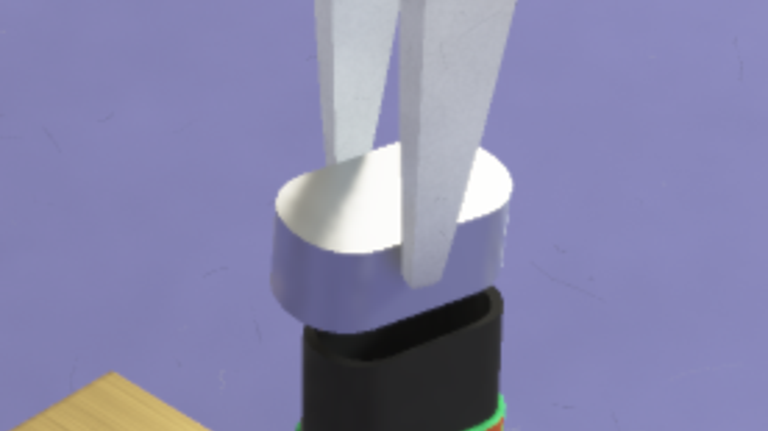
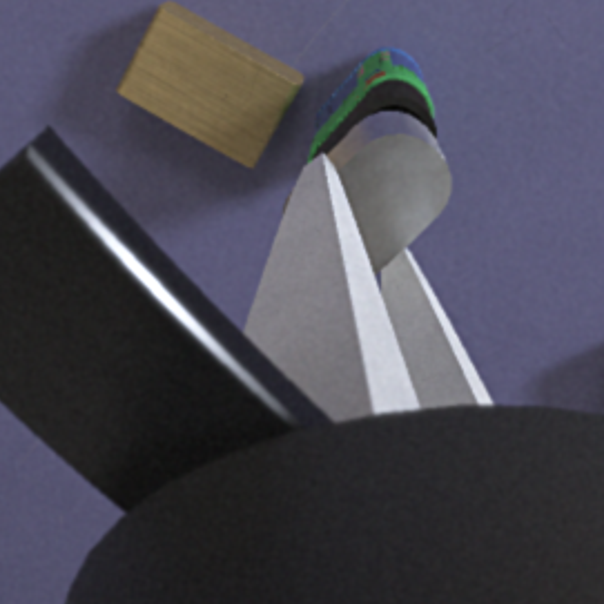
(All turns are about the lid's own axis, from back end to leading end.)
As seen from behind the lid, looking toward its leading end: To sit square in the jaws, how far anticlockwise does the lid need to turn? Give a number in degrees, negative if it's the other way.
-8
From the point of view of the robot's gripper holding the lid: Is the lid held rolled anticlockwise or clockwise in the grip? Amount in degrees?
Anticlockwise, 8 degrees
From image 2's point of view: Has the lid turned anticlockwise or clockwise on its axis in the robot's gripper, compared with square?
Anticlockwise
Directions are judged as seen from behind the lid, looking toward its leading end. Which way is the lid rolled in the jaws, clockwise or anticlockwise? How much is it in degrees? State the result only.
Anticlockwise, 8 degrees
